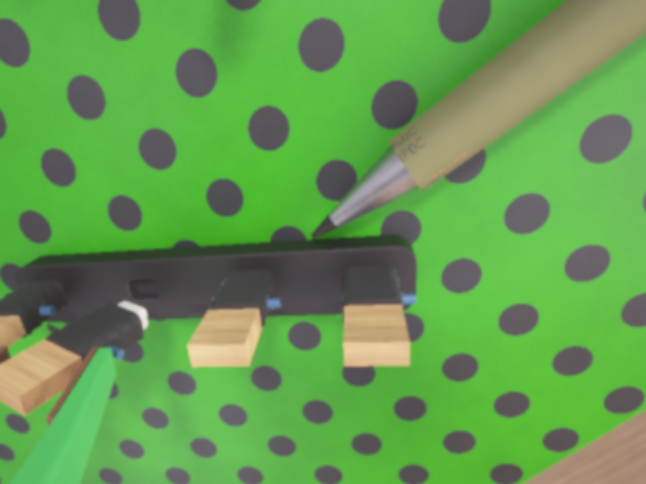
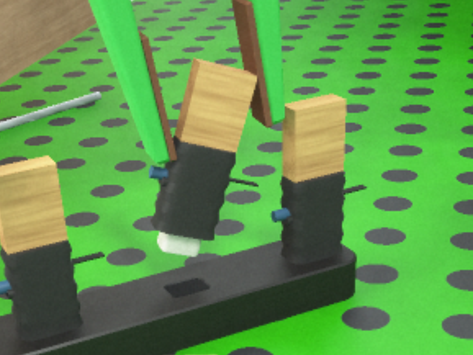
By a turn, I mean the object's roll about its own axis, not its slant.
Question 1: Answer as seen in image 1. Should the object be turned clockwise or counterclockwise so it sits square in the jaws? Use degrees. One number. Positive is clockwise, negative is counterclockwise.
-3.6

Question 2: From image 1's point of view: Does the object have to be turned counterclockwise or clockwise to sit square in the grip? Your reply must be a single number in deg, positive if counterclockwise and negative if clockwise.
3.6
